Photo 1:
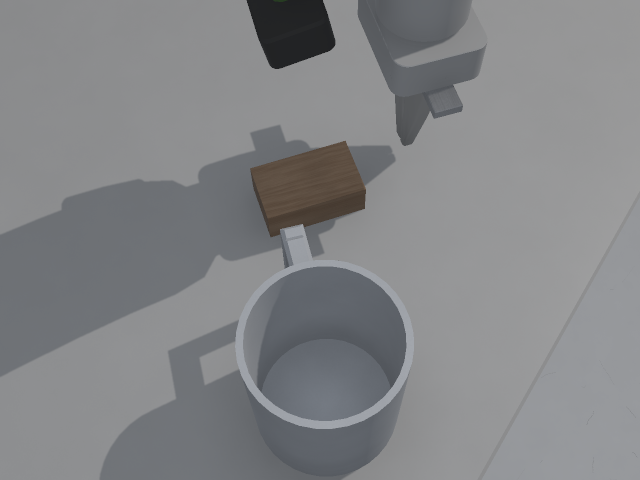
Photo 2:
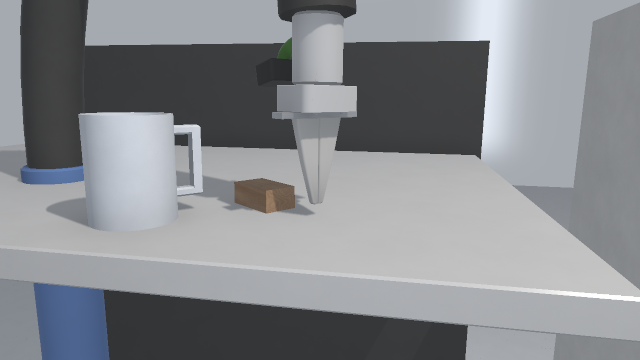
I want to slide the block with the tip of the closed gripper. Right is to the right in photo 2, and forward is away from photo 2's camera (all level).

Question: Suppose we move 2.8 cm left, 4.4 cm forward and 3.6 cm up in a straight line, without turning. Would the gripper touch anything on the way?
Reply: No.
